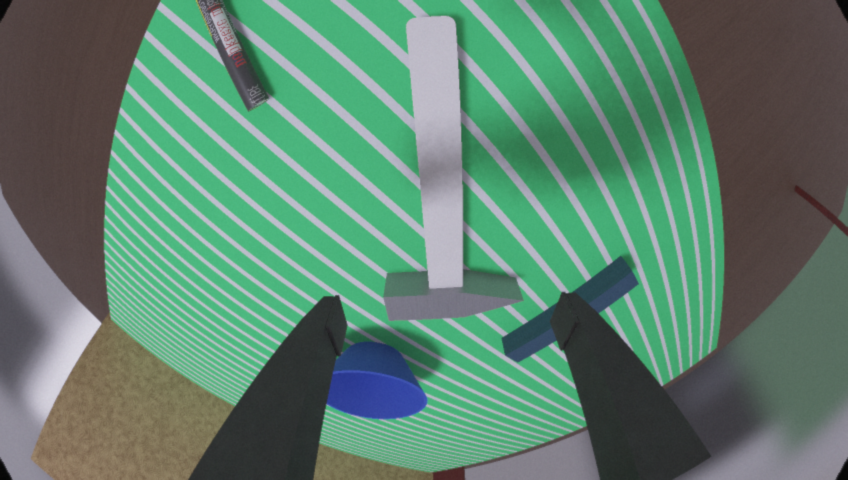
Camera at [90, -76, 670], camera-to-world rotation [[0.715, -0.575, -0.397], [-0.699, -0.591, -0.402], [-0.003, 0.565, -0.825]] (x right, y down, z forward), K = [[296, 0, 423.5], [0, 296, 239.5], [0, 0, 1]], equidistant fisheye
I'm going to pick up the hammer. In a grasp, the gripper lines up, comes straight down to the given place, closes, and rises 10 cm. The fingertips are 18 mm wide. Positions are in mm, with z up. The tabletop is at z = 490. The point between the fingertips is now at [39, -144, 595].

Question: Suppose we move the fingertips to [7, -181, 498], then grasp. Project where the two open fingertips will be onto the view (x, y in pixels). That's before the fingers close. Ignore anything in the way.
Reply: [386, 256] and [499, 256]

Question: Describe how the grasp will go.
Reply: It's held firmly, and lifts cleanly.

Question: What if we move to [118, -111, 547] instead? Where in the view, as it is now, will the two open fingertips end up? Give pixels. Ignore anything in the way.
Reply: [428, 75] and [613, 95]

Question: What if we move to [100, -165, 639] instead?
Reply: [546, 371] and [741, 323]

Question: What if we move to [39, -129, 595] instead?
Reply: [311, 289] and [537, 288]

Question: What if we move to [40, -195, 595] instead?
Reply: [434, 361] and [594, 347]
